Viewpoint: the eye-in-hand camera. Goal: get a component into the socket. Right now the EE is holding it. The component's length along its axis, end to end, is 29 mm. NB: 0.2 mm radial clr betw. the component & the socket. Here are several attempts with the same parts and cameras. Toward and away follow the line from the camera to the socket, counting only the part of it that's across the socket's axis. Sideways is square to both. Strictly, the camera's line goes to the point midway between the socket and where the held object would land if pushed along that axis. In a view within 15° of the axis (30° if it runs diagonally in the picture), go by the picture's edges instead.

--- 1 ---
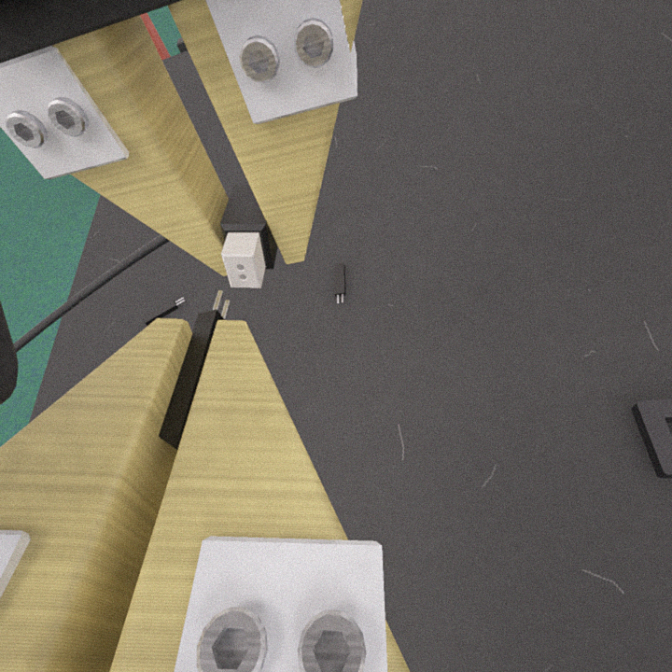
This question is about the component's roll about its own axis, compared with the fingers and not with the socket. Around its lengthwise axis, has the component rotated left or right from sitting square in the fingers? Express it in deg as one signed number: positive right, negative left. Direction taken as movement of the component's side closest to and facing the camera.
-19
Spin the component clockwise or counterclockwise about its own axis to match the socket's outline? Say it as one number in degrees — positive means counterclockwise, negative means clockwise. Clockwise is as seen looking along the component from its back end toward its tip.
-17
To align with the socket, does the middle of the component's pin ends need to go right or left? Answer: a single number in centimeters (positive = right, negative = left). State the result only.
0.19
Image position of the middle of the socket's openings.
[241, 272]
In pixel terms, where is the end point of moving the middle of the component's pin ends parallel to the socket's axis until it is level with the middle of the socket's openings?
[233, 266]
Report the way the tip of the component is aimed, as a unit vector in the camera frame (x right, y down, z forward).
[0.02, -0.76, 0.64]

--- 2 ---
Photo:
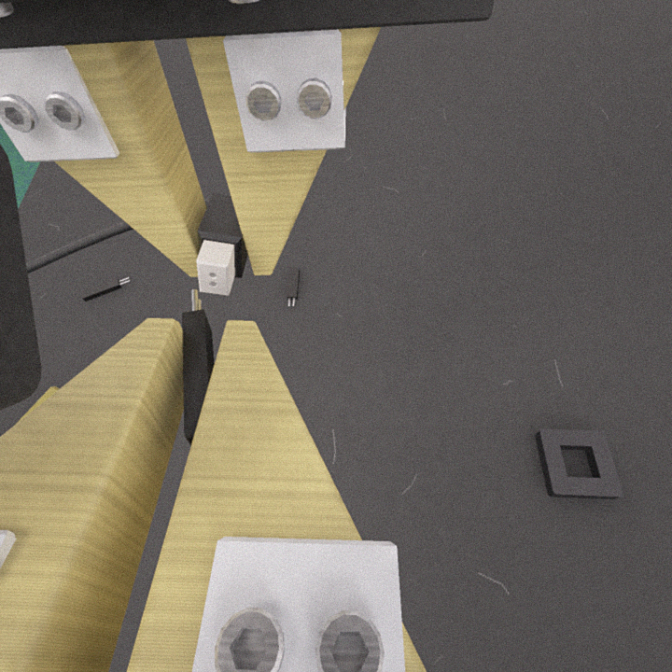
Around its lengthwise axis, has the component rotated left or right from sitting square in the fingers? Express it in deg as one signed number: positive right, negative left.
0
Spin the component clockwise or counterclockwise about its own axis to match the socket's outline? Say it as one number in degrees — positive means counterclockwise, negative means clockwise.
-9
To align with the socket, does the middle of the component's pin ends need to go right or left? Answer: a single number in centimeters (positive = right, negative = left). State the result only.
0.20
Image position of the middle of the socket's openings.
[213, 279]
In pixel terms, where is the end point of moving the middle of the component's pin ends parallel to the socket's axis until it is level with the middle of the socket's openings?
[210, 256]
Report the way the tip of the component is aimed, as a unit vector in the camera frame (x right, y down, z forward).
[-0.24, -0.77, 0.59]

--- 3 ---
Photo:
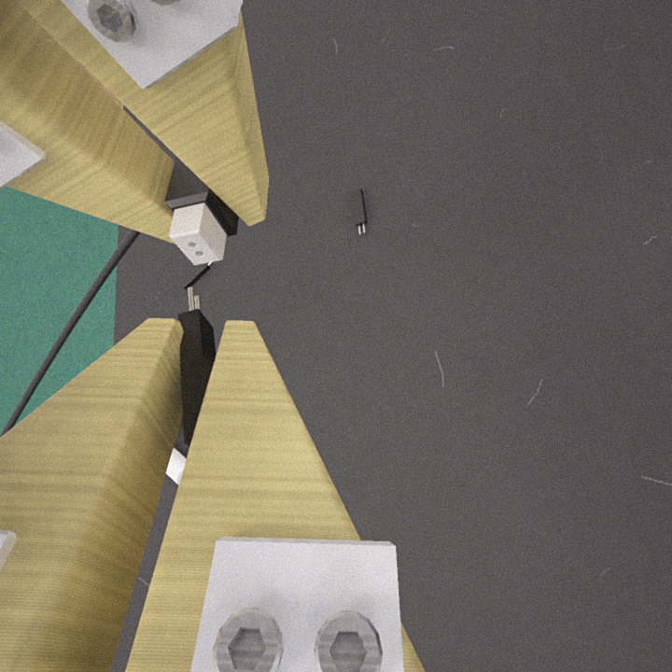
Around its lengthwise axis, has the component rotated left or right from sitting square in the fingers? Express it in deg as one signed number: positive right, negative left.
-9
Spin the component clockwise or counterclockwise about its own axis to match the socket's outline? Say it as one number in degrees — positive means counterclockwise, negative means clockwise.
6
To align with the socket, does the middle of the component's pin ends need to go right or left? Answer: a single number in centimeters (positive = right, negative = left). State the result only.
-0.10
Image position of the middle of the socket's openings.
[196, 249]
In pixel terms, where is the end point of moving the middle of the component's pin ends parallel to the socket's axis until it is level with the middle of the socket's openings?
[201, 249]
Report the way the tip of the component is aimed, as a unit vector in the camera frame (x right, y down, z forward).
[-0.24, -0.81, 0.53]

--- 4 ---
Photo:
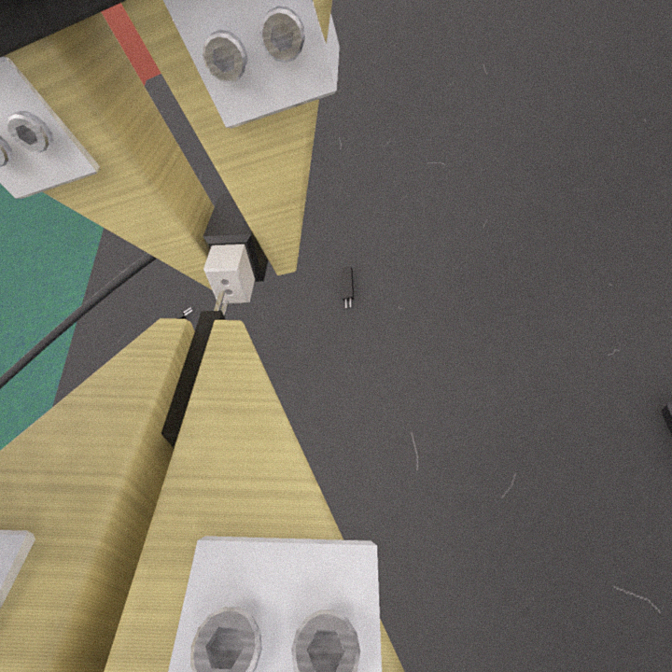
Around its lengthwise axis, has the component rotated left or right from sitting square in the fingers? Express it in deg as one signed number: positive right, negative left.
-5
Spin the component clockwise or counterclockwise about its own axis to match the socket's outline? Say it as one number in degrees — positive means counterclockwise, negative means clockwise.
0
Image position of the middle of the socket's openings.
[227, 287]
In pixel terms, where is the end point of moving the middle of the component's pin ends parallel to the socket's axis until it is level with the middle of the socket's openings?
[227, 287]
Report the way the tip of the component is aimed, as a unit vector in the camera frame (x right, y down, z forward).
[0.02, -0.76, 0.64]

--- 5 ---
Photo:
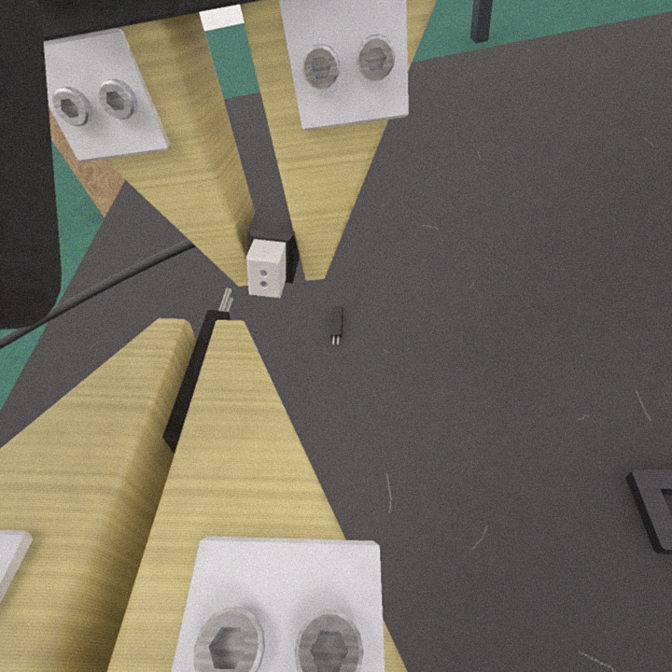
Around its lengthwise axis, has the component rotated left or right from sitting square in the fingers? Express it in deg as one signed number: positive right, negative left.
4
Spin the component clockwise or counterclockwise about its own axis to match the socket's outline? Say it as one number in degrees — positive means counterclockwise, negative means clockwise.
1
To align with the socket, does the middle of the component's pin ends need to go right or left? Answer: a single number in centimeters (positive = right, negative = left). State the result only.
0.47
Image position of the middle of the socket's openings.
[263, 279]
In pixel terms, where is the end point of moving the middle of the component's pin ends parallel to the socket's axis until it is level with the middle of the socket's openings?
[238, 275]
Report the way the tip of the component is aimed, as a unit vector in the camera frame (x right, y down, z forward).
[0.08, -0.80, 0.59]

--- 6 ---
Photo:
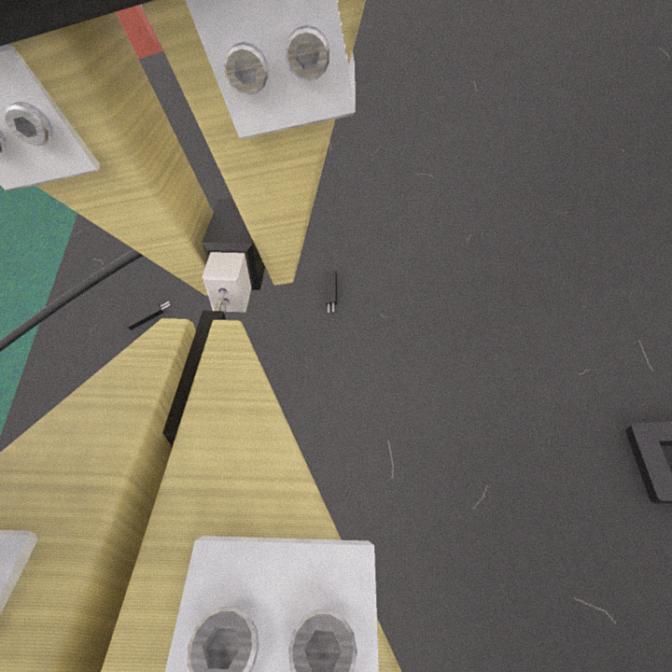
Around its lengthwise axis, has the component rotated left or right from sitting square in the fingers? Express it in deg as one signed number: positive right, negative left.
0
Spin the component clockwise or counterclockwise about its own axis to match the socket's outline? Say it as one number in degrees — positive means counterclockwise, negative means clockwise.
0
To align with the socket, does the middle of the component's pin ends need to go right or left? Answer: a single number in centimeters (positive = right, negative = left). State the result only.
0.00
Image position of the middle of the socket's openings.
[224, 296]
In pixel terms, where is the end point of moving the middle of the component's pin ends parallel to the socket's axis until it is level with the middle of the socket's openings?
[224, 296]
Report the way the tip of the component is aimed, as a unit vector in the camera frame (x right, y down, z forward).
[0.02, -0.76, 0.64]

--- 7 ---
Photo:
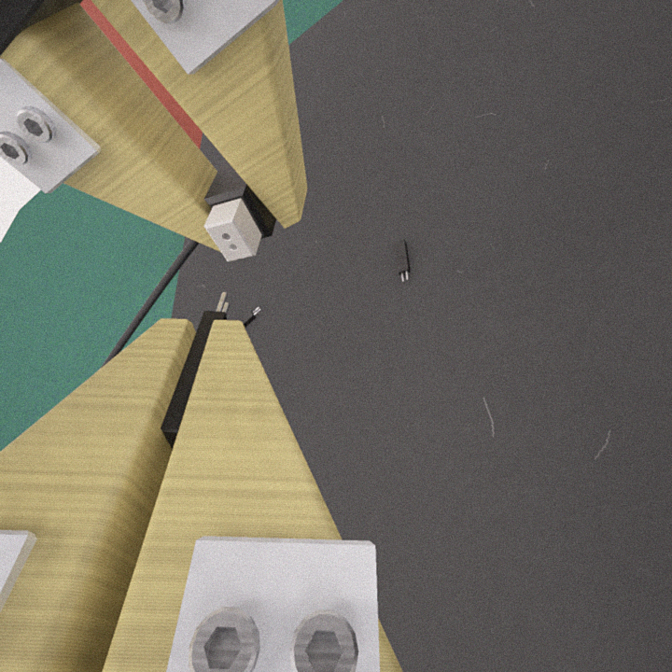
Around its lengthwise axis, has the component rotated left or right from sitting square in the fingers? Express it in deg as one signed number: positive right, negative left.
1
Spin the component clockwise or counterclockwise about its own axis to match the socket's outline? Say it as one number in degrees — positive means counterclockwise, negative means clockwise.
20
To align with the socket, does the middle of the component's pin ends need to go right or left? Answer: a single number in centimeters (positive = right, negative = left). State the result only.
-0.28
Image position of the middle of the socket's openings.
[230, 242]
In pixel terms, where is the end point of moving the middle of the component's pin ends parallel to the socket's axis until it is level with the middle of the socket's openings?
[238, 261]
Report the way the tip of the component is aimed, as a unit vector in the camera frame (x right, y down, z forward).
[0.03, -0.73, 0.68]

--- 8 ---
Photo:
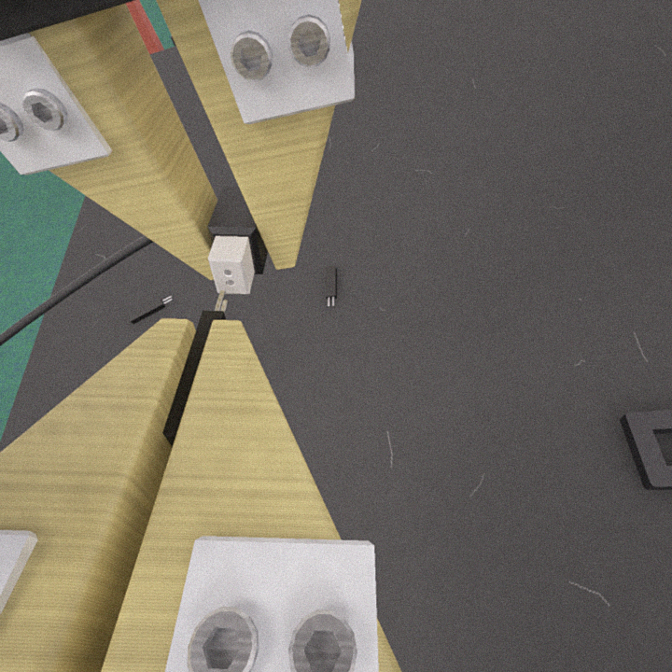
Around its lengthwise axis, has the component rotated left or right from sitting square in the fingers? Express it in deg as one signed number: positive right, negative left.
0
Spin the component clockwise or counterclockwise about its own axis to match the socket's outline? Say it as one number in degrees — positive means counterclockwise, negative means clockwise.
0
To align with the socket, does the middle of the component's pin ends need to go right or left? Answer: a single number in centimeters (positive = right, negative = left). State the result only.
-0.01
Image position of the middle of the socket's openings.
[229, 278]
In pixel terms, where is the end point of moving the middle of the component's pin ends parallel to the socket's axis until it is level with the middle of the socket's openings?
[229, 278]
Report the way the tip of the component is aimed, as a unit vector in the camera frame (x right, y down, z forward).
[0.02, -0.76, 0.64]
